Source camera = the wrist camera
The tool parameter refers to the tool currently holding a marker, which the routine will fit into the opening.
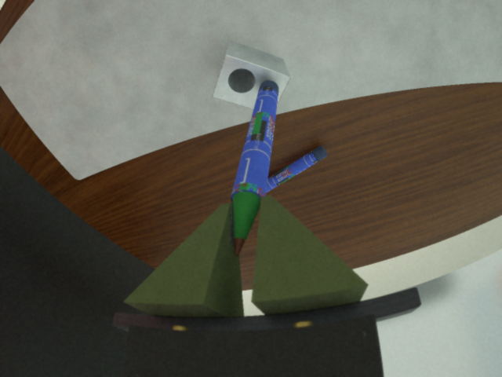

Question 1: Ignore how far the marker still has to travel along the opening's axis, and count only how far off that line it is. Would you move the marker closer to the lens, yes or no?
Yes
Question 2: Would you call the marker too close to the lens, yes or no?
No
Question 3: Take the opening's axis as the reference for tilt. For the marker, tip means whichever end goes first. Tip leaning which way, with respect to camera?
Toward the camera.
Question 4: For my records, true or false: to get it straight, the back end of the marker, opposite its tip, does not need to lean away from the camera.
True
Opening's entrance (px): (241, 81)
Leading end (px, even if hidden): (269, 88)
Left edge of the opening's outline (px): (228, 82)
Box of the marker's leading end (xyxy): [261, 80, 277, 95]
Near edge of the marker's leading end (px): (269, 80)
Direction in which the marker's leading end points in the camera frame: [0.15, -0.77, 0.62]
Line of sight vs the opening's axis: 22°
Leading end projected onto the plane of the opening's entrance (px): (269, 86)
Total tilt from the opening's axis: 9°
